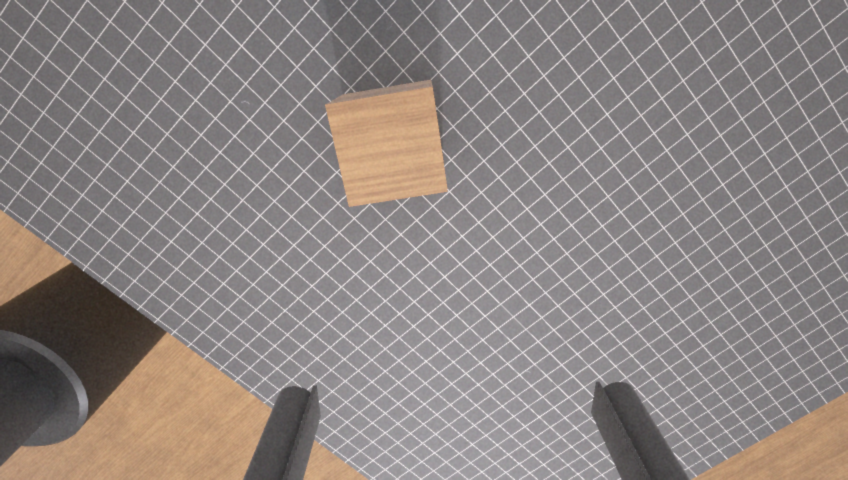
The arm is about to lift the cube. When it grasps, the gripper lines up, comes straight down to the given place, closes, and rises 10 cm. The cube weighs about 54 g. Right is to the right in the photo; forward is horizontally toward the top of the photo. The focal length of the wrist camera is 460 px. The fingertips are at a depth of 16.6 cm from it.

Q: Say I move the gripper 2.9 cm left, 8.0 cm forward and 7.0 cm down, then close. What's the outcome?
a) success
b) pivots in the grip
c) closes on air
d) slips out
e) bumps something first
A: a

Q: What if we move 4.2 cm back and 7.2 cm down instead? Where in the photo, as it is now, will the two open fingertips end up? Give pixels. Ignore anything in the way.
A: [353, 367] and [536, 365]
